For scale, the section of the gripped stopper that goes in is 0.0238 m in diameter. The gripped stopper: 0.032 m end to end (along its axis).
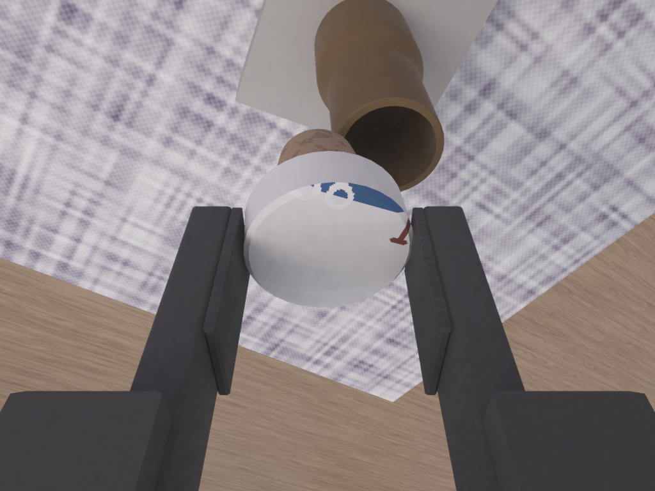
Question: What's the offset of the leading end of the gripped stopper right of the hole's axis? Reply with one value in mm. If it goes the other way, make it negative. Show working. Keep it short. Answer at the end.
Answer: Leading end at (316, 162), hole at (389, 150)
Gap along the axis ≈ 7.6 mm
Pushed straight in, it lands at (316, 146)
Its miss has a component of 71.5 px left
Scale that way ≈ 3.95 px/mm
Offset = 71.5 / 3.95 = 18.1 mm
=> -18.1
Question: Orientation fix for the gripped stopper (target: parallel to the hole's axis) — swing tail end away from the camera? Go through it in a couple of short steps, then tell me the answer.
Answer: If it were straight, the gripped stopper would be seen about 32° from end-on
It's seen about 34° from end-on
Its tail end leans 34 - 32 = 2° away from the camera, so its leading end points towards the camera
=> No
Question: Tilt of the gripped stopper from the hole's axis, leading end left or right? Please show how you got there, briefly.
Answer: Leading end at (316, 162)
30 mm back along its center line: (328, 246)
If it were straight, that would be at (321, 244)
The difference has a component of 6.6 px right
At about 5.04 px/mm, that's 6.6 / 5.04 = 1.3 mm
Its tail end leans asin(1.3 / 30) = 2° that way, so its leading end points left
=> Left
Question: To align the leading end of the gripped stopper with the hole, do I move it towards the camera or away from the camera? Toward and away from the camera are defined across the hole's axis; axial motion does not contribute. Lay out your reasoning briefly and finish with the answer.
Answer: Leading end at (316, 162), hole at (389, 150)
Gap along the axis ≈ 7.6 mm
Pushed straight in, it lands at (316, 146)
Its miss has a component of 16.5 px towards the camera
Scale that way ≈ 3.42 px/mm
Offset = 16.5 / 3.42 = 4.8 mm
=> Away
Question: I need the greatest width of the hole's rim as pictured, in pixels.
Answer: 96 px
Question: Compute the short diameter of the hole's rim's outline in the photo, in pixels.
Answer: 81 px
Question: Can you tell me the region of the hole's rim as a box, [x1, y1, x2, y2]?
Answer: [341, 106, 436, 189]
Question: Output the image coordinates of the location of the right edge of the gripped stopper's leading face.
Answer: (353, 154)
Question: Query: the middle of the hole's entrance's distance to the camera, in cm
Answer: 13.3 cm
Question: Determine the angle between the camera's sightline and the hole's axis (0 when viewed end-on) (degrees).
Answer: 32°
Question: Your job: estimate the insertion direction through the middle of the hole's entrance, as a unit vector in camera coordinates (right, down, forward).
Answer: [-0.05, -0.66, 0.75]
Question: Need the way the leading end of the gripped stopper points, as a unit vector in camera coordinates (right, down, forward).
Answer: [-0.09, -0.68, 0.73]
